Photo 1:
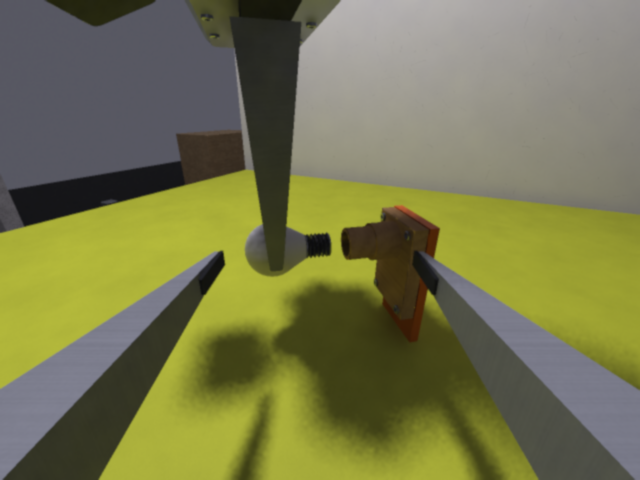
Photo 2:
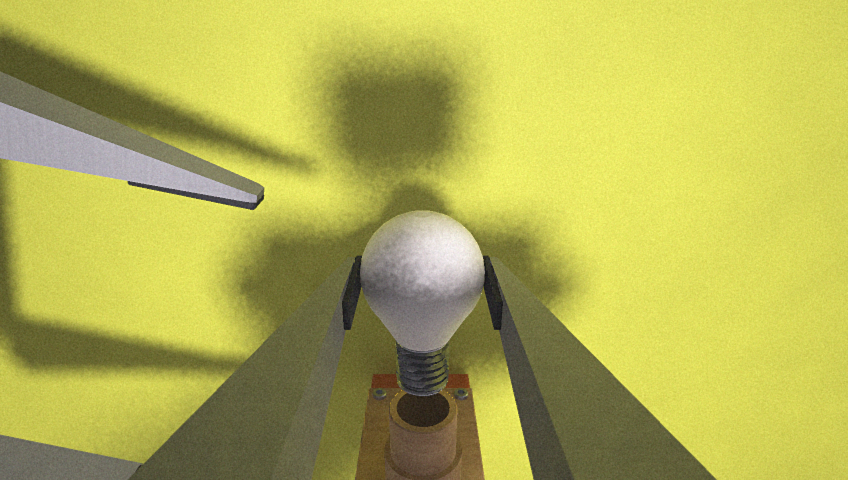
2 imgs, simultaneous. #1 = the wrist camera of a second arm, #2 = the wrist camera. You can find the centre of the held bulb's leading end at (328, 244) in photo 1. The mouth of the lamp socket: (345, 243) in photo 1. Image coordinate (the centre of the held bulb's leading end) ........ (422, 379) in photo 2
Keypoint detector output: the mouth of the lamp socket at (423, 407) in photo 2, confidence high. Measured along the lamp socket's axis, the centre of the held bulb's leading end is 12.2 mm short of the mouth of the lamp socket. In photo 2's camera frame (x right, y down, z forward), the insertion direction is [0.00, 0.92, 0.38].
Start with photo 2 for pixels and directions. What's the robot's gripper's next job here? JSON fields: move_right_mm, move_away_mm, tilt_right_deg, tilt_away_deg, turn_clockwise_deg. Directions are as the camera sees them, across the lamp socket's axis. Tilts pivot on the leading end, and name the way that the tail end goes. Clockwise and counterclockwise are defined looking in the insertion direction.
{"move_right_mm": 0.2, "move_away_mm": 1.1, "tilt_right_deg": 0, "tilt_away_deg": 0, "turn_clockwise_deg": 0}
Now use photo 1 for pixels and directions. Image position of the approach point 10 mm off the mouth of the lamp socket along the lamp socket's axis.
(331, 245)
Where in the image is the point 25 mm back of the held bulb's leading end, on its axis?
(292, 247)
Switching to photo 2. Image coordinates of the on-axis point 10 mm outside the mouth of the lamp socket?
(423, 382)
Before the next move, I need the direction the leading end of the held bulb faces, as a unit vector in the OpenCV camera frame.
[0.00, 0.92, 0.38]
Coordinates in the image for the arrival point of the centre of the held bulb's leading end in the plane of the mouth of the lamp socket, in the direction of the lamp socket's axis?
(422, 409)
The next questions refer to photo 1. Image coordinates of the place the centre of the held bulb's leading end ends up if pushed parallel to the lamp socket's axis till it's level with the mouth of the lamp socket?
(345, 242)
